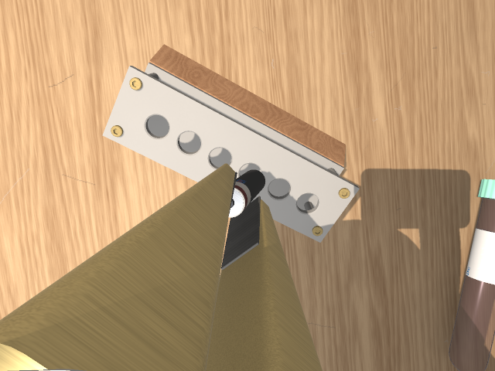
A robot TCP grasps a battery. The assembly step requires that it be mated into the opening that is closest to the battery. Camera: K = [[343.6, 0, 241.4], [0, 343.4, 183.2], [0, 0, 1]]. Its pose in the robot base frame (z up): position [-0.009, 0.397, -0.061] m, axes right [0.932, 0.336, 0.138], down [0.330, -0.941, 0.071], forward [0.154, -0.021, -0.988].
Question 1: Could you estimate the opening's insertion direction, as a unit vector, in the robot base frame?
[0.04, 0.34, -0.94]
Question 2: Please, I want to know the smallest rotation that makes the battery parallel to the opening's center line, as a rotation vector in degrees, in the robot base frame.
[7, 14, 5]
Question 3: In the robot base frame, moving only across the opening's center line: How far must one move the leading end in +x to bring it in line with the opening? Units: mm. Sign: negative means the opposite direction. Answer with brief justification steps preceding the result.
Move right ≈ -1.7 mm, along [0.92, 0.35, 0.17]
Move away from the camera ≈ 1.6 mm, along [0.38, -0.87, -0.30]
x: -1.7 × 0.92 + 1.6 × 0.38 = -1.0 mm
=> -1.0
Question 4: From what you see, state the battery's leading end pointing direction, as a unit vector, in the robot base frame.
[0.30, 0.21, -0.93]
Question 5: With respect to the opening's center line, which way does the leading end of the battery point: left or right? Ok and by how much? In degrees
Right, 11°
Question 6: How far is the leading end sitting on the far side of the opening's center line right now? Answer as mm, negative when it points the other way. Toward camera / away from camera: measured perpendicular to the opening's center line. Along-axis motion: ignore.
-1.6
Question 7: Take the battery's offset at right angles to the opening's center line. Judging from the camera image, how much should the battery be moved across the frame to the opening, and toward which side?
1.7 mm toward the left
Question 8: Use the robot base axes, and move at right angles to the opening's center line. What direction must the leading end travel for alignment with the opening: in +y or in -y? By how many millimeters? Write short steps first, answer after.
Move right ≈ -1.7 mm, along [0.92, 0.35, 0.17]
Move away from the camera ≈ 1.6 mm, along [0.38, -0.87, -0.30]
y: -1.7 × 0.35 + 1.6 × -0.87 = -2.0 mm
=> -y, 2.0 mm
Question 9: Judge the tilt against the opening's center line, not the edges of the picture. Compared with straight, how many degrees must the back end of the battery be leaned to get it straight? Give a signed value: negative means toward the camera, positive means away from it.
+12°
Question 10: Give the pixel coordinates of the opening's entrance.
[250, 174]
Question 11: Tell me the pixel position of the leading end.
[254, 180]
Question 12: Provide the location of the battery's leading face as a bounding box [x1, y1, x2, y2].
[243, 169, 265, 191]
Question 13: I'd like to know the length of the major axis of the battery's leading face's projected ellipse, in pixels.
22 px
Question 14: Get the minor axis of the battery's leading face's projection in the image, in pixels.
21 px
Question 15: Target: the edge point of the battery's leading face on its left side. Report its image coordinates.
[243, 180]
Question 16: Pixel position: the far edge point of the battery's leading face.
[253, 191]
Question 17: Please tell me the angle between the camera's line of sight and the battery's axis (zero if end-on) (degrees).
14°
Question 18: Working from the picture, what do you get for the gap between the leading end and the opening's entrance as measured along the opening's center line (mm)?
12.5 mm
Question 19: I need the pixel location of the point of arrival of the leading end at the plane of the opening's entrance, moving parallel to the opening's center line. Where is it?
[253, 171]
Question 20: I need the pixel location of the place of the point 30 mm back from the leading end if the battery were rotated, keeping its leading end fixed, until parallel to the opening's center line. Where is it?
[254, 210]
